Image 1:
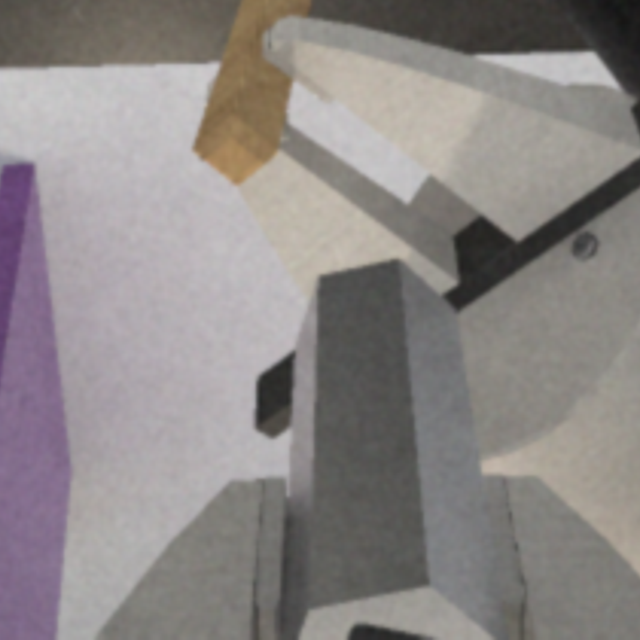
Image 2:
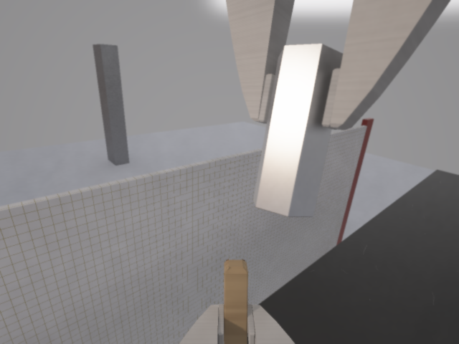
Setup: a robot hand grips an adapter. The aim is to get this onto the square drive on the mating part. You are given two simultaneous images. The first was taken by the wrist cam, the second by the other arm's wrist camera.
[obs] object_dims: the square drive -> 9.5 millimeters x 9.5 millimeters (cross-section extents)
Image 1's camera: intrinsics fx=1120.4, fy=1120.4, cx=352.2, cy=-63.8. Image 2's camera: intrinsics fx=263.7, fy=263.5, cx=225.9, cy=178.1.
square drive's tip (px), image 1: x=232, y=158
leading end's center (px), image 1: x=375, y=324
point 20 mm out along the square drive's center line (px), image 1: x=206, y=251
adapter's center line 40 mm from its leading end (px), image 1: x=389, y=605
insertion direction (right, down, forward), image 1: [0.07, -0.43, 0.90]
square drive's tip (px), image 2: x=235, y=263
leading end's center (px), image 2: x=281, y=208
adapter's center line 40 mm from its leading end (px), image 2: x=306, y=80
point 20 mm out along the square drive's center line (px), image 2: x=236, y=215
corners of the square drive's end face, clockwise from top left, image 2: x=226, y=258, x=244, y=258, x=246, y=267, x=226, y=267
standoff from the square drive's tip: 28.3 mm
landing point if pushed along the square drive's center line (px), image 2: x=278, y=289
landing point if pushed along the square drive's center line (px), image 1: x=385, y=181
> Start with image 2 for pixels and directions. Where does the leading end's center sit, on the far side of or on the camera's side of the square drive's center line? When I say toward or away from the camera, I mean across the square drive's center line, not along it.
camera's side
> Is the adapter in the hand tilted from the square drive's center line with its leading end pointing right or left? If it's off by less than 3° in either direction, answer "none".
left
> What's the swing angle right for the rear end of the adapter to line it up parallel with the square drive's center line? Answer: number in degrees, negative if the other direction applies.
-8.7
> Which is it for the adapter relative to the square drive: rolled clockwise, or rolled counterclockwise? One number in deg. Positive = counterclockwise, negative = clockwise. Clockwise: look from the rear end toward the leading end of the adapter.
28.4
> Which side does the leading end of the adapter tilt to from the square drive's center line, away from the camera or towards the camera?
towards
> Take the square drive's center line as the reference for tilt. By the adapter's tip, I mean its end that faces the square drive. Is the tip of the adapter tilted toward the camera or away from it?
toward
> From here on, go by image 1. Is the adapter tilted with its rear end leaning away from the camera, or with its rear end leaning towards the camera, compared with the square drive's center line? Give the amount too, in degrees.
towards, 8.5°
